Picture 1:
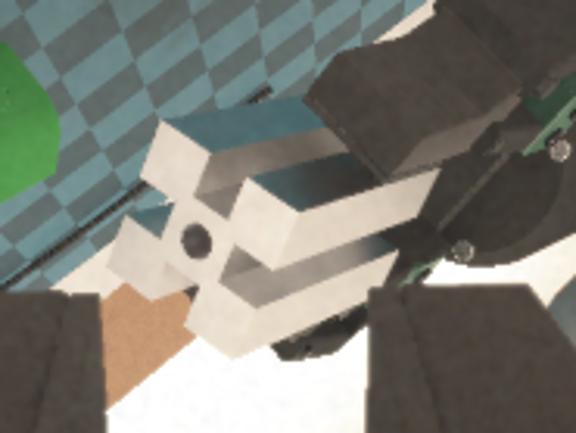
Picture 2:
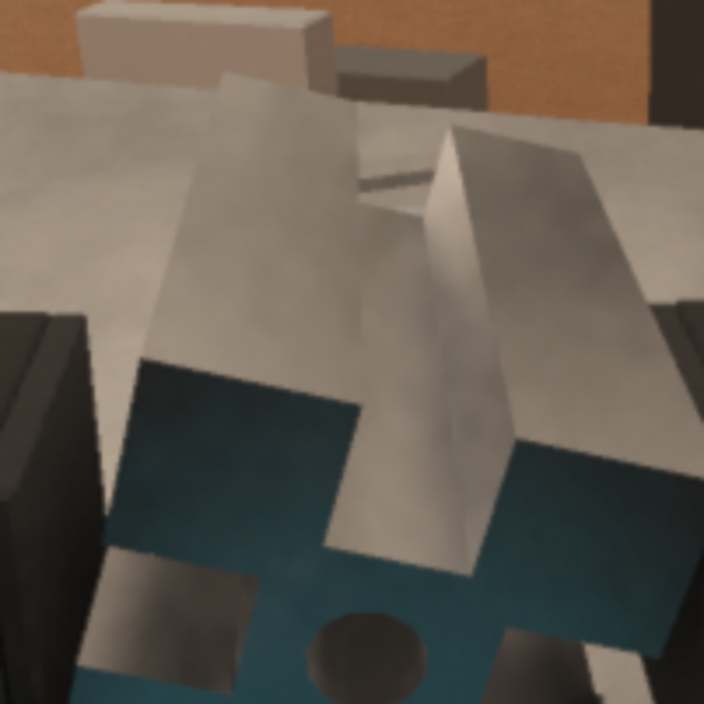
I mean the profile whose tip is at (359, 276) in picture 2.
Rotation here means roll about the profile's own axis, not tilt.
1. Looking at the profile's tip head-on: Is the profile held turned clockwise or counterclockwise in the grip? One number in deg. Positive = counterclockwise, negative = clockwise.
15
